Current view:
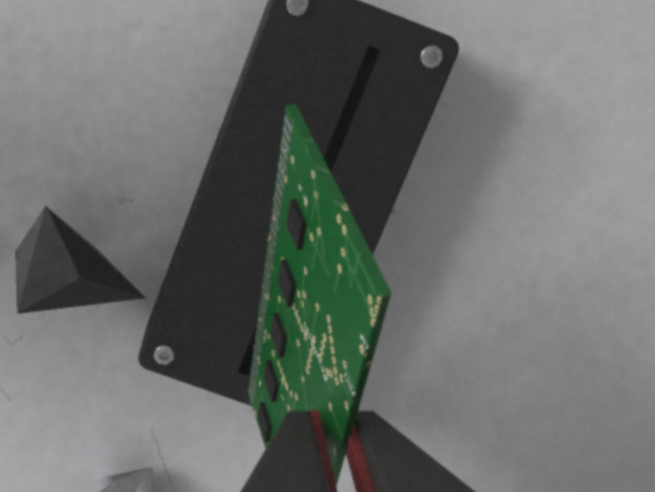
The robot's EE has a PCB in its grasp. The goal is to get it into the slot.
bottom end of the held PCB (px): (267, 271)
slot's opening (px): (306, 217)
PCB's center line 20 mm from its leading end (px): (299, 353)
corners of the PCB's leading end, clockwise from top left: (284, 113), (294, 112), (255, 387), (248, 388)
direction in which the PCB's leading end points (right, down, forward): [-0.25, -0.67, 0.70]
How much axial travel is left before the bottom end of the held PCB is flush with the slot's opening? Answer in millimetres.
Hard to tell when looking along the axis: roughly 21 to 41 mm. A look from the side would settle it.
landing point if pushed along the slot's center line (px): (262, 235)
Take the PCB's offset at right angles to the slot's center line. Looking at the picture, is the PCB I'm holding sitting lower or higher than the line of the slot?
lower
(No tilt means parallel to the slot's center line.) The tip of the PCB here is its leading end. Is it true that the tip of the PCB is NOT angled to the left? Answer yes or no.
no
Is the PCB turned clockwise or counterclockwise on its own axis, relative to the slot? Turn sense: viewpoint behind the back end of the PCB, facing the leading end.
counterclockwise
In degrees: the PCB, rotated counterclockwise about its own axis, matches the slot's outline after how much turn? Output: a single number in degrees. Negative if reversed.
-20.7
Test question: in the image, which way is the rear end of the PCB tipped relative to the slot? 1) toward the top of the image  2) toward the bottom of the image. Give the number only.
2
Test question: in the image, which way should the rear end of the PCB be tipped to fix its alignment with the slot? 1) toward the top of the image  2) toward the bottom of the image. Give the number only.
1
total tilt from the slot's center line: 33.9 deg
